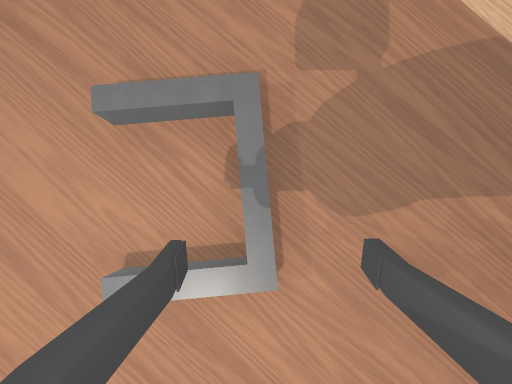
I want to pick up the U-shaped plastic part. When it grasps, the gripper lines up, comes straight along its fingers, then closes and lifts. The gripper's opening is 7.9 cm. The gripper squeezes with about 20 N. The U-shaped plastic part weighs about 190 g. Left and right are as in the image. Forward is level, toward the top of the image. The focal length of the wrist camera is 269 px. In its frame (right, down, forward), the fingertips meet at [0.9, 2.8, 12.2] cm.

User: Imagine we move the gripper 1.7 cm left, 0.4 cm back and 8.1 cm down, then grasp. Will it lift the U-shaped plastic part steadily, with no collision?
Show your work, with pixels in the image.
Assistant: Open fingertips: [190, 241] and [295, 240]
Their height above the table: 1.5 cm
Way in: clear.
The fingers overlap it by 1.9 cm from their tips.
Width at the pads: 1.9 cm
Once gripped, the pads press on it head-on.
Weight: about 190 g
Center of mass: [209, 185]
The pads can hold that.
Answer: Yes.

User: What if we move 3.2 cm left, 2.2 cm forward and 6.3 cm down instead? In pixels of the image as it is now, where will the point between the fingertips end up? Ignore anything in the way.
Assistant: [221, 206]

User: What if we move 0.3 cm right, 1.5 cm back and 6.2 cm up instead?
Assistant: [313, 374]

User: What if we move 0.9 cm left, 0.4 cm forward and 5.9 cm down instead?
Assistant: [253, 232]
